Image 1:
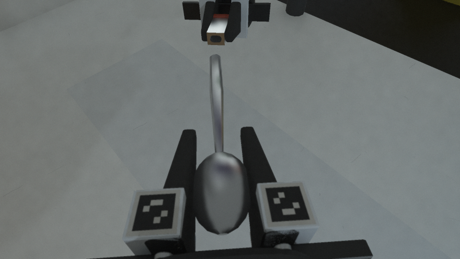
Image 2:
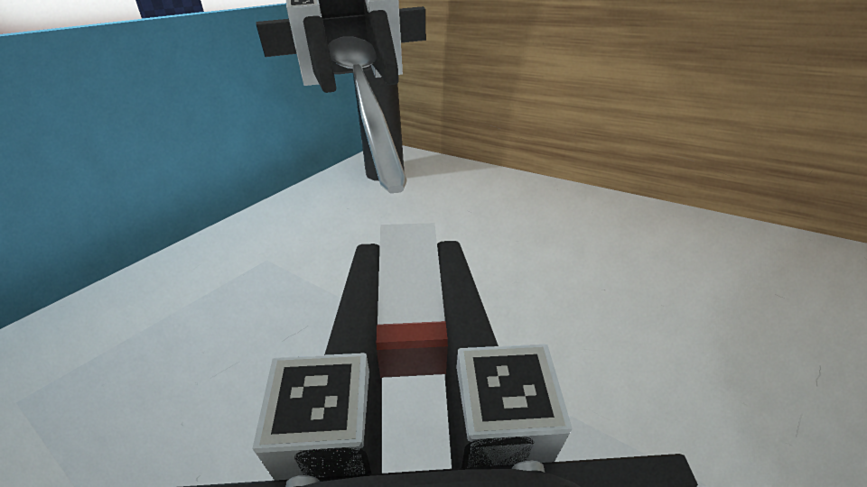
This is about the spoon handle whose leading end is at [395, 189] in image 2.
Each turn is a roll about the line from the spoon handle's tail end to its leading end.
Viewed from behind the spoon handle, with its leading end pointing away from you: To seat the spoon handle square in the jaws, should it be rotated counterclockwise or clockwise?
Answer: clockwise
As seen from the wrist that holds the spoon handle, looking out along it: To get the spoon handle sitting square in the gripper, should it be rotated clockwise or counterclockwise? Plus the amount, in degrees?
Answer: clockwise, 5°
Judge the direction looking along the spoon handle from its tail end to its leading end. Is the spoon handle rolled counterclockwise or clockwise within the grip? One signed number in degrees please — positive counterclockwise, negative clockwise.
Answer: 5
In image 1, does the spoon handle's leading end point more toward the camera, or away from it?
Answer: away
